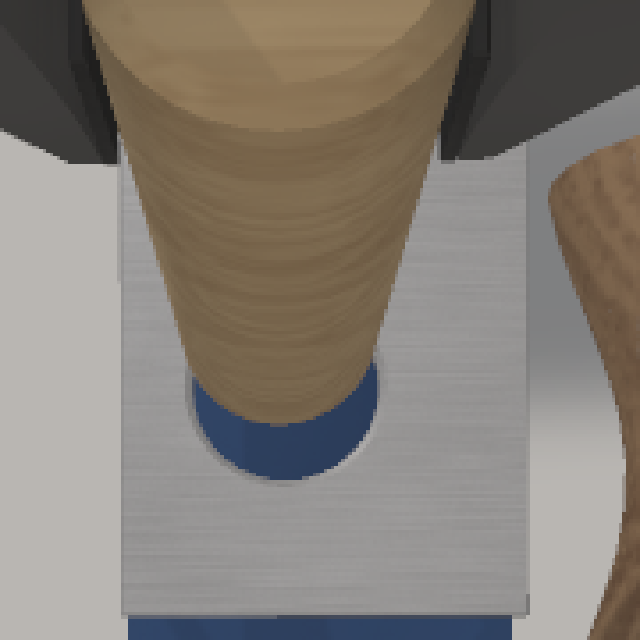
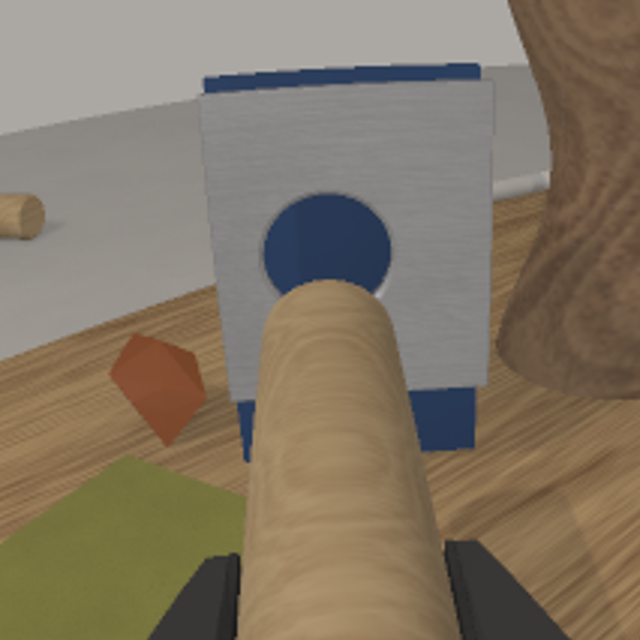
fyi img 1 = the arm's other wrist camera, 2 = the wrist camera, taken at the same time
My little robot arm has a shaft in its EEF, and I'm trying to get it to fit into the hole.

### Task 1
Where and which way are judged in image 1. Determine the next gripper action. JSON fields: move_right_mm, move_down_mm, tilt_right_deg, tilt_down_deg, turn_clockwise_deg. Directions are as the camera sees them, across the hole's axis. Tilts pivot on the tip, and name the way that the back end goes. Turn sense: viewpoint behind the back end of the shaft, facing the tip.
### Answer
{"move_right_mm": 1.0, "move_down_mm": -1.7, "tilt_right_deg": 0, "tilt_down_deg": 0, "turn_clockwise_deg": 0}

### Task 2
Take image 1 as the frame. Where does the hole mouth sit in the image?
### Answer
(285, 385)

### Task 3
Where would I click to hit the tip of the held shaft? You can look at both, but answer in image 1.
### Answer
(279, 330)

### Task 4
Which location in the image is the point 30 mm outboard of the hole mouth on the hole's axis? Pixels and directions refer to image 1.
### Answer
(286, 340)

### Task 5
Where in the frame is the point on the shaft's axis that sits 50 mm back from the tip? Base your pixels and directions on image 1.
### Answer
(279, 197)

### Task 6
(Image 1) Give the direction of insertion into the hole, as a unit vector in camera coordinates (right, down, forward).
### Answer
[0.02, 0.01, 1.00]

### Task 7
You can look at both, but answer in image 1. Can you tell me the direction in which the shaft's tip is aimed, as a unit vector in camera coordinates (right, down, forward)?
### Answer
[0.02, 0.01, 1.00]

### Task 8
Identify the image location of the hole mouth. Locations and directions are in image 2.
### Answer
(327, 257)

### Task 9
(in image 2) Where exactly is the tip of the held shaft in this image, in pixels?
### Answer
(328, 337)

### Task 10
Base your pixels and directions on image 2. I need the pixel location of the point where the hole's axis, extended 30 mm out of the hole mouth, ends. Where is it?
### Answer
(331, 305)

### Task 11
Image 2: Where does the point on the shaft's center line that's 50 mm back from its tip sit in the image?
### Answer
(337, 480)

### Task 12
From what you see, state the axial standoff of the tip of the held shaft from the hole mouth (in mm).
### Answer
42 mm

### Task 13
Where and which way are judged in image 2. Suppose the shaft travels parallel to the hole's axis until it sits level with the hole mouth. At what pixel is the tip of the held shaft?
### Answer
(323, 264)

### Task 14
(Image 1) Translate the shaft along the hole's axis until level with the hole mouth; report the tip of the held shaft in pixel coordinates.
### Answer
(279, 395)

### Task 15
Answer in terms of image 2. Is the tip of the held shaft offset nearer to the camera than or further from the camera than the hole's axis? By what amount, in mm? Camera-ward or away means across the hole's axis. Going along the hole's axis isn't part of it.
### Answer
Further, 2 mm

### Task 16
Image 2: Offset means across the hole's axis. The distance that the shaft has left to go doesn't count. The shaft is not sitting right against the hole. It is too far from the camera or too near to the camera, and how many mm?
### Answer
Too far from the camera, by 2 mm.
